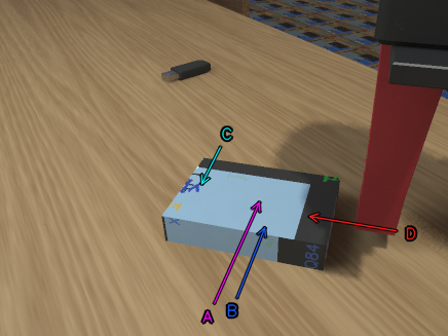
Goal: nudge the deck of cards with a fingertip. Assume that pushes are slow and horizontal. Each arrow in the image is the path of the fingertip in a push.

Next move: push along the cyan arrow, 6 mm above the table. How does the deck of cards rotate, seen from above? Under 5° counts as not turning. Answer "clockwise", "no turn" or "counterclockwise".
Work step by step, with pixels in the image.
The push goes from (220, 146) to (201, 183).
In the image, it goes mostly down.
The center of mass is at (256, 207).
The push's line passes left of the center of mass.
Pushing down, left of the center of mass, turns it counterclockwise.
Answer: counterclockwise
